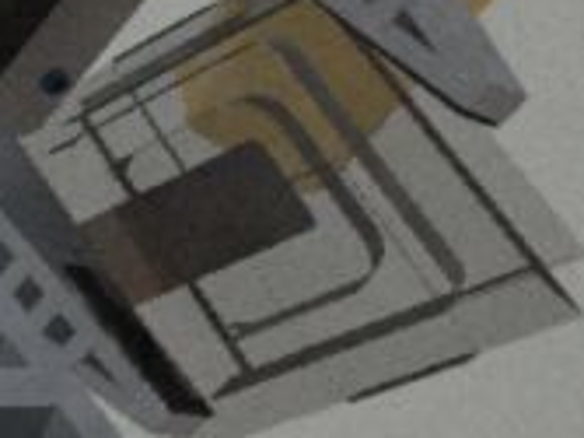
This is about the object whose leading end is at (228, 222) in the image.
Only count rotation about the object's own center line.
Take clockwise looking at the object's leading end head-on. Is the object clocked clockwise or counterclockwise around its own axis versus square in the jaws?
Clockwise

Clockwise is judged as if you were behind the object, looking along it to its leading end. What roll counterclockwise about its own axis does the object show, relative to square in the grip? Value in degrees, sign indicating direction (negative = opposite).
19

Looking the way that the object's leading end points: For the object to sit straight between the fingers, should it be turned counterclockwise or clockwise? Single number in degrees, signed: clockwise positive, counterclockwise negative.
19

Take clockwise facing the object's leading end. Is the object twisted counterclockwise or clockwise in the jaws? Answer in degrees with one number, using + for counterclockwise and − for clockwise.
-19
